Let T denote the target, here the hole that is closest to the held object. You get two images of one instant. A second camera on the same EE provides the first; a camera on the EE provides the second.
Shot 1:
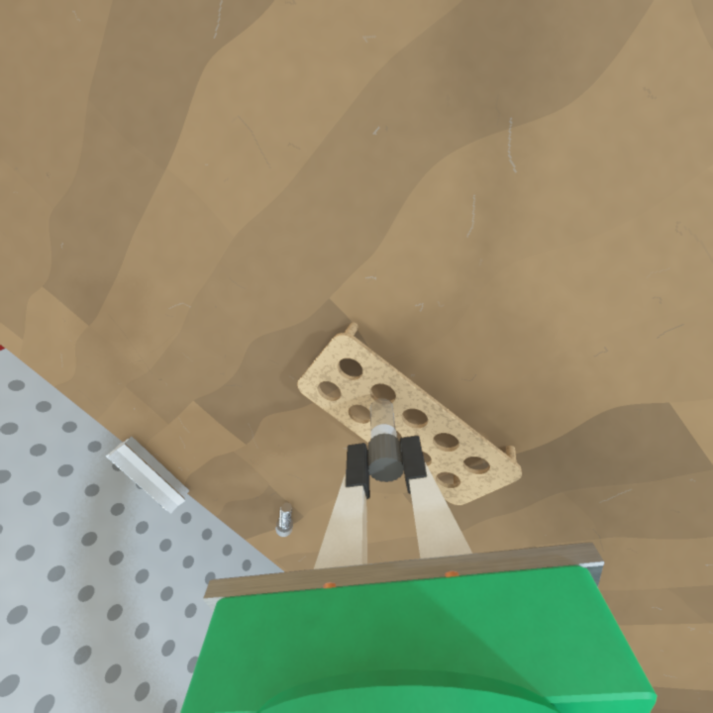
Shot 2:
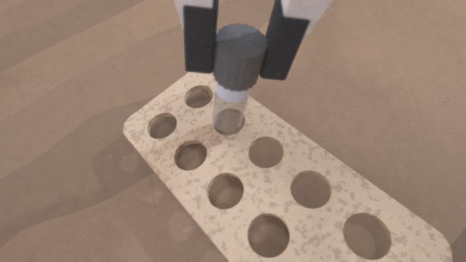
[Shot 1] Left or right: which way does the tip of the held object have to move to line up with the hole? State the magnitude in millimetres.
left, 2 mm

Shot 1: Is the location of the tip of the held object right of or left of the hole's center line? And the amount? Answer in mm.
right, 2 mm

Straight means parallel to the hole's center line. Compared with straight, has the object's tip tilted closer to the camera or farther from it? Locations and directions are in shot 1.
Farther from the camera.

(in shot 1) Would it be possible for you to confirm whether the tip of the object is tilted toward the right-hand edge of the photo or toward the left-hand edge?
It is tilted toward the left-hand edge.

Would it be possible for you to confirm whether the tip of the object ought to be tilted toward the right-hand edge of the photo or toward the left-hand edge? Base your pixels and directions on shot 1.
It ought to be tilted toward the right-hand edge.

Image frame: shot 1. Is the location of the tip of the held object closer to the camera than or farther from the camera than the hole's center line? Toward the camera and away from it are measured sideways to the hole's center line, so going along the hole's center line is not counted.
farther

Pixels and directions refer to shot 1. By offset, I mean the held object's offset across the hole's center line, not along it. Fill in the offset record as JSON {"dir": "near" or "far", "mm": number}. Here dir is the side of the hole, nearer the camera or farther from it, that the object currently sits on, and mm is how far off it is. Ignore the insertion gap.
{"dir": "far", "mm": 3}

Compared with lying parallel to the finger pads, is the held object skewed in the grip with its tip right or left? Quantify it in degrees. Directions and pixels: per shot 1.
0°
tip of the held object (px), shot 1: (381, 406)
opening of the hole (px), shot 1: (382, 394)
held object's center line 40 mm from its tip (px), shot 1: (386, 467)
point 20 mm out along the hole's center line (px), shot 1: (373, 420)
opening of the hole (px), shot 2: (229, 121)
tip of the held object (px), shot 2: (226, 120)
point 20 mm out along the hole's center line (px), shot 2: (219, 92)
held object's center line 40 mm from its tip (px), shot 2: (241, 43)
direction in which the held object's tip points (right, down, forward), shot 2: [-0.13, 0.54, 0.83]
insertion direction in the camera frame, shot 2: [0.16, 0.53, 0.83]
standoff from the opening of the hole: 6 mm
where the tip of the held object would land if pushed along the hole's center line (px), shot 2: (229, 128)
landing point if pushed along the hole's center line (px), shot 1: (384, 399)
